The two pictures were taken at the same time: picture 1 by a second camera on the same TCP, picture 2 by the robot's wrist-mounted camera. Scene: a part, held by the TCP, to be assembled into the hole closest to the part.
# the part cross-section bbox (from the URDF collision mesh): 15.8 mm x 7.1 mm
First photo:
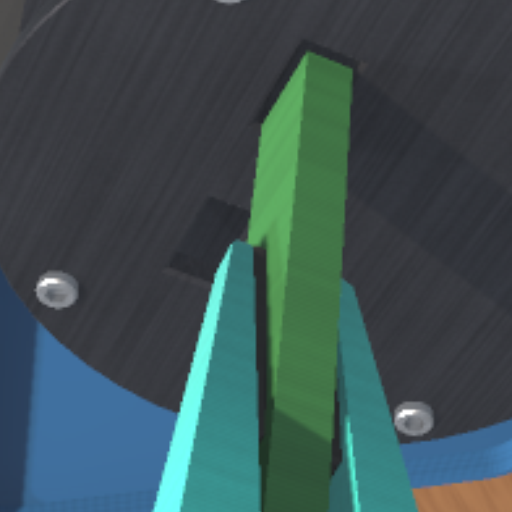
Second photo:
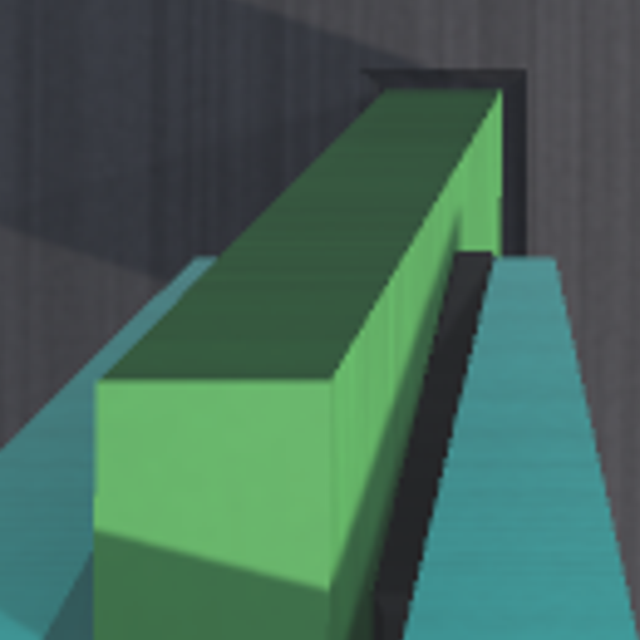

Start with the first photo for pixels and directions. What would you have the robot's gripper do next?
It's lined up and straight, so slide it straight in.
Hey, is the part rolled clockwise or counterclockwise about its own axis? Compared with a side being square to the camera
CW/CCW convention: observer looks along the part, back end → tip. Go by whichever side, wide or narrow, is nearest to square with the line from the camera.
Clockwise
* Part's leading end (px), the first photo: [306, 97]
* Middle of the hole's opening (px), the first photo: [307, 95]
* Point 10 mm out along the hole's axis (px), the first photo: [303, 143]
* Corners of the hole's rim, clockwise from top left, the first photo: [305, 42], [361, 65], [308, 146], [255, 125]
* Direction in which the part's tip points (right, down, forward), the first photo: [0.06, -0.54, 0.84]
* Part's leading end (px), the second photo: [442, 224]
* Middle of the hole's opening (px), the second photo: [442, 227]
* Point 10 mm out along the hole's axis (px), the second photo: [425, 259]
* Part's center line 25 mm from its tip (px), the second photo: [394, 311]
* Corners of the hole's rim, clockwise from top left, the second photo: [370, 81], [514, 81], [514, 373], [369, 373]
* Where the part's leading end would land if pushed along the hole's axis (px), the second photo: [442, 223]
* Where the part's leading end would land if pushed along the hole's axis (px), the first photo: [306, 97]
